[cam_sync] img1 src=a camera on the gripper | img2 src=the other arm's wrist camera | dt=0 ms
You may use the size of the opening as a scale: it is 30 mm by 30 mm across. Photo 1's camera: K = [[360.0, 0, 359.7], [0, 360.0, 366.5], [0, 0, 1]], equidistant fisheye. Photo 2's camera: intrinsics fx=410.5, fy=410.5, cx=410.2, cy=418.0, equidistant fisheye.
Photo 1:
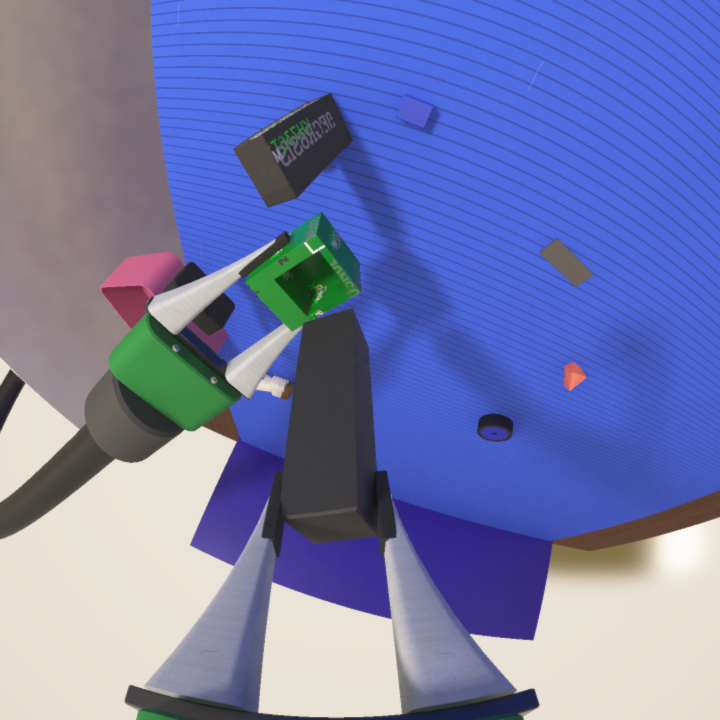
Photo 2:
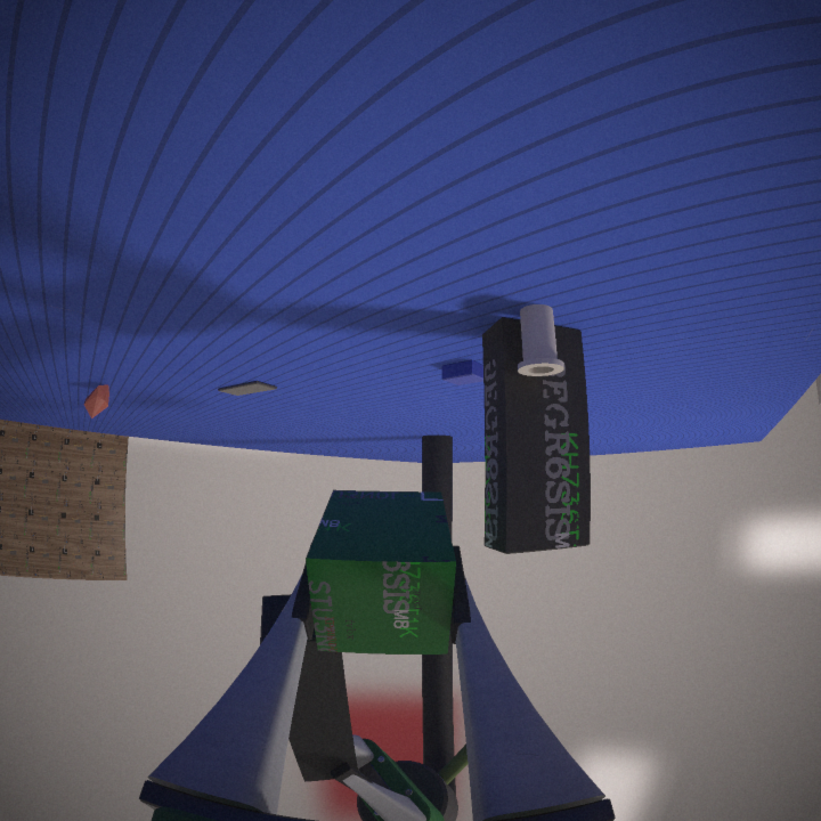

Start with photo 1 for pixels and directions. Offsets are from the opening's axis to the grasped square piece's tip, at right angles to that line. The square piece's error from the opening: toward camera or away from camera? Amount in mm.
Away from camera, 27 mm.
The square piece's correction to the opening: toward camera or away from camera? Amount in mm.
Toward camera, 27 mm.
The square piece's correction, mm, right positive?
-16 mm
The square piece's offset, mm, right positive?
16 mm
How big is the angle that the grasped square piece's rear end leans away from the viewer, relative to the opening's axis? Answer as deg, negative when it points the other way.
0
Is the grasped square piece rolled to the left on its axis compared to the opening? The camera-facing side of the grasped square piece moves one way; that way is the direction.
no
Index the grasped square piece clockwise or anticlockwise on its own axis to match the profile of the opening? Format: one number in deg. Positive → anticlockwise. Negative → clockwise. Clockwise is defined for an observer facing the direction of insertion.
+14
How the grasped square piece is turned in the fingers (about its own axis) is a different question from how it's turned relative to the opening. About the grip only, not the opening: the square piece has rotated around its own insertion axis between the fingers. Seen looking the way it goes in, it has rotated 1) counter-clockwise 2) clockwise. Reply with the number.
1
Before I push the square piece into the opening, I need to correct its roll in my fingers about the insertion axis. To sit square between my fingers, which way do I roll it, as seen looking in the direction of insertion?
Clockwise
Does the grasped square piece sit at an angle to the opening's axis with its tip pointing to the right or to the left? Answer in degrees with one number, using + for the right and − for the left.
0
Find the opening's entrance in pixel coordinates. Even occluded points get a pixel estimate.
(312, 285)
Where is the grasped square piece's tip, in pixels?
(336, 333)
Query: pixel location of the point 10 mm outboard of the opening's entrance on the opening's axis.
(310, 295)
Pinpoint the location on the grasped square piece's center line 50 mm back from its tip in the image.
(334, 399)
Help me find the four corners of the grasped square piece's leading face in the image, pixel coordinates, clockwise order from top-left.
(305, 322), (351, 308), (366, 345), (323, 356)
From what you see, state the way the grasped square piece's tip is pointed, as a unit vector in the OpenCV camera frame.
[-0.03, -0.69, 0.73]
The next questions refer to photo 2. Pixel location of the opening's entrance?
(380, 599)
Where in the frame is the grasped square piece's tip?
(298, 614)
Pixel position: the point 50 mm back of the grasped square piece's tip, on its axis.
(313, 694)
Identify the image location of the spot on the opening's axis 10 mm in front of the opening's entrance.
(380, 618)
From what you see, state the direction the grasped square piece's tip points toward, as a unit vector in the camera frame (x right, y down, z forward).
[0.02, -0.97, -0.24]
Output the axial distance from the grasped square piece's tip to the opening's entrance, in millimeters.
6 mm
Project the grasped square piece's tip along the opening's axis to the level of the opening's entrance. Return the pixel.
(296, 603)
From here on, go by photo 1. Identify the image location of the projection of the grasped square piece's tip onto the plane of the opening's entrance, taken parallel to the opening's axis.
(337, 327)
